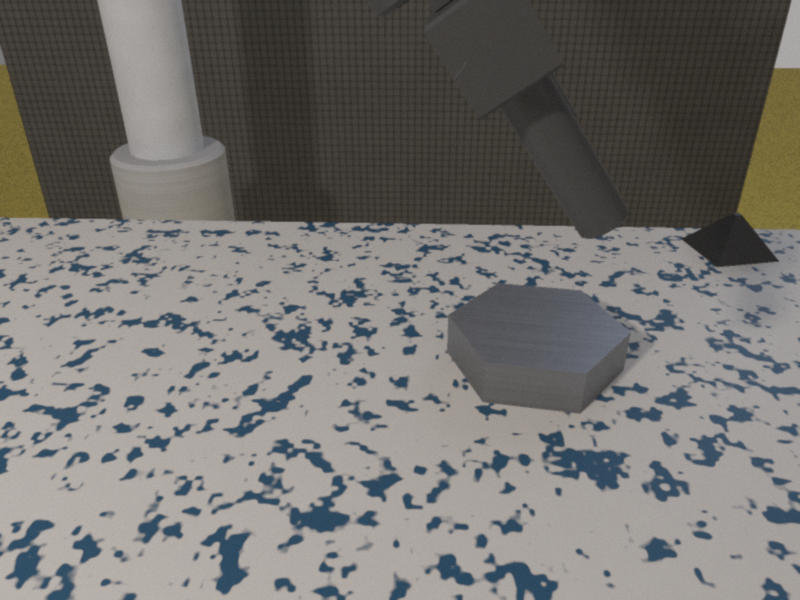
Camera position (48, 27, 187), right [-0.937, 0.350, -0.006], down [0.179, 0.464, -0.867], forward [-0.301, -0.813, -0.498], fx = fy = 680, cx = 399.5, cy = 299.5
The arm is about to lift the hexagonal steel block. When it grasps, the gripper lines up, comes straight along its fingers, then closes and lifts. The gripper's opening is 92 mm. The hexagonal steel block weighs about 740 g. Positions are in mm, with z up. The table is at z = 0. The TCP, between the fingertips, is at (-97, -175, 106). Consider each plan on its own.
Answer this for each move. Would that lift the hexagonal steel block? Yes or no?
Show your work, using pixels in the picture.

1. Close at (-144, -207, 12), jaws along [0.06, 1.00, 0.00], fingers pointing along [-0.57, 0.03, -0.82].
Open fingertips: (556, 276) and (658, 370)
Their height above the table: 12 mm
Way in: clear.
The fingers overlap it by 17 mm from their tips.
They meet a corner or a slope.
That's too steep for friction to hold.
Answer: No

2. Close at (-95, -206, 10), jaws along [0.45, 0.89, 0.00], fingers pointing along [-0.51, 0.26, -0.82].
Open fingertips: (516, 402) and (510, 294)
Their height above the table: 10 mm
Way in: clear.
The fingers overlap it by 19 mm from their tips.
Width at the pads: 72 mm
Once gripped, the pads press on it head-on.
Weight: about 740 g
Center of mass: (535, 342)
The pads can hold that.
Answer: Yes

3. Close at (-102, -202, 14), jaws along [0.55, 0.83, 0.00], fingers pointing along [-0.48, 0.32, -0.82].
Open fingertips: (523, 394) and (536, 289)
Their height above the table: 14 mm
Way in: clear.
The fingers overlap it by 14 mm from their tips.
Width at the pads: 71 mm
Once gripped, the pads press on it head-on.
Weight: about 740 g
Center of mass: (535, 342)
The pads can hold that.
Answer: Yes

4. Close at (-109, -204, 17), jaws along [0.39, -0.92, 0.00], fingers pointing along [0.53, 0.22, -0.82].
Open fingertips: (468, 291) and (630, 366)
Their height above the table: 17 mm
Way in: clear.
The fingers overlap it by 10 mm from their tips.
Width at the pads: 72 mm
Once gripped, the pads press on it about 5° from head-on.
Weight: about 740 g
Center of mass: (535, 342)
The pads can hold that.
Answer: Yes

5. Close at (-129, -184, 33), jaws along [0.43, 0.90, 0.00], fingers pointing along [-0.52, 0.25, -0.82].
Open fingertips: (629, 370) and (591, 263)
Their height above the table: 33 mm
Way in: clear.
Between the pads: nothing. They close 8 mm short of it.
Answer: No

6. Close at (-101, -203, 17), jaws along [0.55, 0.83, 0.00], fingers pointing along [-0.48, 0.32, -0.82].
Open fingertips: (521, 389) and (534, 284)
Their height above the table: 17 mm
Way in: clear.
The fingers overlap it by 11 mm from their tips.
Width at the pads: 71 mm
Once gripped, the pads press on it head-on.
Weight: about 740 g
Center of mass: (535, 342)
The pads can hold that.
Answer: Yes

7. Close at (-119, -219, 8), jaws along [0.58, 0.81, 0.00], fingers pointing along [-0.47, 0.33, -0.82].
Open fingertips: (534, 375) and (550, 280)
Their height above the table: 8 mm
Way in: a finger hits the hexagonal steel block at (494, 353).
Answer: No

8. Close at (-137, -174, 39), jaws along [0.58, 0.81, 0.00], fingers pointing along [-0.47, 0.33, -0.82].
Open fingertips: (645, 365) and (638, 259)
Their height above the table: 39 mm
Way in: clear.
Between the pads: nothing. They close 23 mm to the side of it.
Answer: No
